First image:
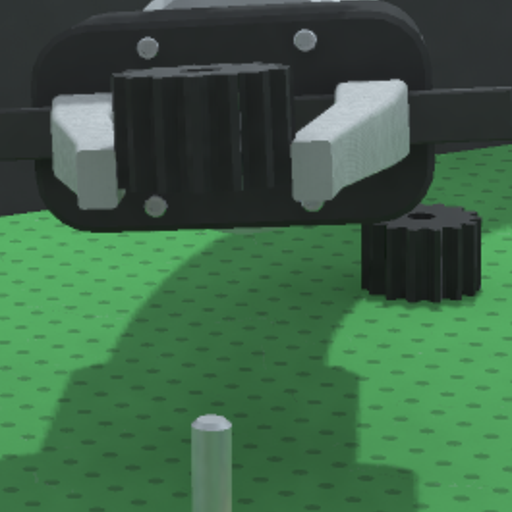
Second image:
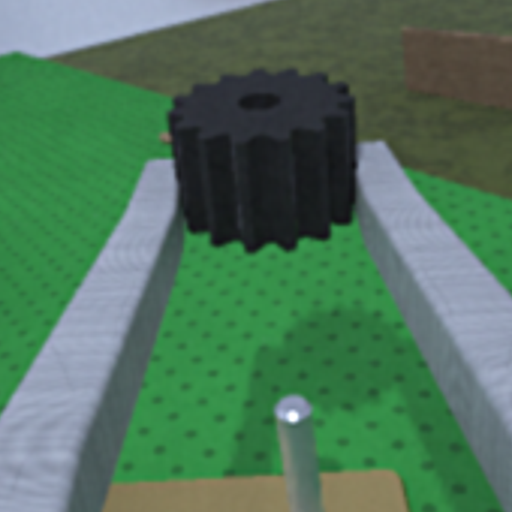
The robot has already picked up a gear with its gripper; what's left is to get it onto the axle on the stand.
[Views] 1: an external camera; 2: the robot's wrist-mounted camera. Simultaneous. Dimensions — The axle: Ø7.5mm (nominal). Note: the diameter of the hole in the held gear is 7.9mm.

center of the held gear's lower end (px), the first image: (206, 183)
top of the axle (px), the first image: (211, 419)
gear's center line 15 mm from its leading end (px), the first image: (202, 102)
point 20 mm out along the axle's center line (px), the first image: (210, 316)
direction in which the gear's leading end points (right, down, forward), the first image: [0.06, 0.99, 0.08]
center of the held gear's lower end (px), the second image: (268, 204)
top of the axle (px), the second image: (292, 404)
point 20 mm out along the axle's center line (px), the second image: (280, 318)
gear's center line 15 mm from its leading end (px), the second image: (262, 131)
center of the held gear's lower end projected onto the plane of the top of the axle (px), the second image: (296, 408)
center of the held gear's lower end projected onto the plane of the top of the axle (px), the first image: (207, 416)

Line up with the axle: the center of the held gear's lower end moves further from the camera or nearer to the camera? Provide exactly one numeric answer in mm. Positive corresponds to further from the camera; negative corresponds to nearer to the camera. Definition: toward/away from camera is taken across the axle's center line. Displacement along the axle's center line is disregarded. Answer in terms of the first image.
-1.4

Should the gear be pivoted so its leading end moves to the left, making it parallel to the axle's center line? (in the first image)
yes

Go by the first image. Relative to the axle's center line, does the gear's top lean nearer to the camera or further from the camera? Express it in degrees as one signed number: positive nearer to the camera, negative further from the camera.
-7
